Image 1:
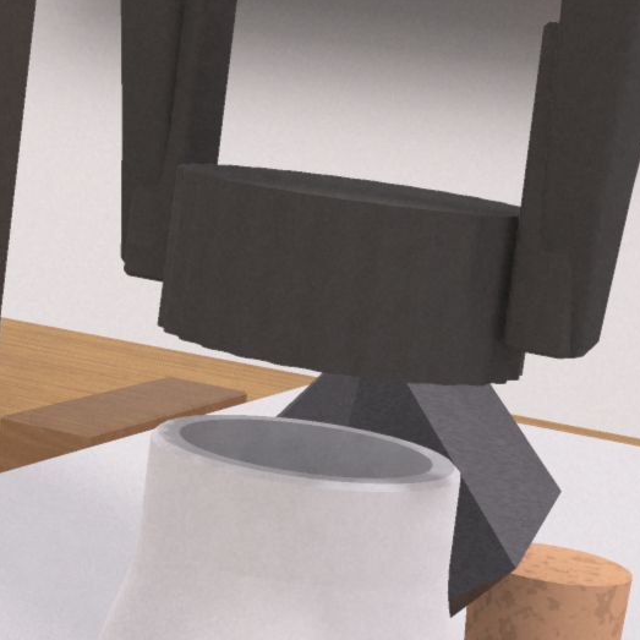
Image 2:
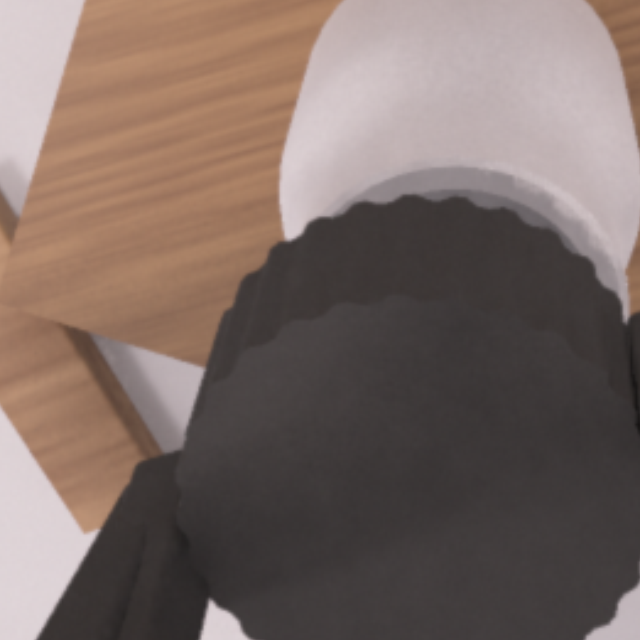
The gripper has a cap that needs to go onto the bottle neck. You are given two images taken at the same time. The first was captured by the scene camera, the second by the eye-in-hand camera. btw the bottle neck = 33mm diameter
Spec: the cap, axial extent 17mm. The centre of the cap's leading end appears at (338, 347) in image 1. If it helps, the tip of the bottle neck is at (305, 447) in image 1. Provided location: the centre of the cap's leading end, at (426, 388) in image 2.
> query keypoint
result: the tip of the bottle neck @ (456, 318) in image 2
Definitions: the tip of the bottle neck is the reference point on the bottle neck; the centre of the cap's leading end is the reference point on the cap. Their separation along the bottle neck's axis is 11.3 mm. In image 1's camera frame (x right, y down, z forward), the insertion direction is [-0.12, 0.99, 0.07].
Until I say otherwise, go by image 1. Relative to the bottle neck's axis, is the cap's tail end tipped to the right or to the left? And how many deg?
1° right
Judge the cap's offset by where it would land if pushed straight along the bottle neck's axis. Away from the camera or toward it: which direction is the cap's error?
Toward the camera.
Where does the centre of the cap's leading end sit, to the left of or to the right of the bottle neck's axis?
Right
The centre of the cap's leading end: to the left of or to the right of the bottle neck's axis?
Right
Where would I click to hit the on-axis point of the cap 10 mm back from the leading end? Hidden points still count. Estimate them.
(351, 253)
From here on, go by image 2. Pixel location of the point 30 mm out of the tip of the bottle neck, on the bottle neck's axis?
(449, 515)
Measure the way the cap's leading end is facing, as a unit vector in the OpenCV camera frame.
[0.00, -0.37, 0.93]
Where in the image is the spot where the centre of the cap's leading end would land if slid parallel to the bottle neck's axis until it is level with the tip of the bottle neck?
(431, 323)
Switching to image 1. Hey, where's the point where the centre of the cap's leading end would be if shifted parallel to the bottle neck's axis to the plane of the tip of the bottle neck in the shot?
(325, 452)
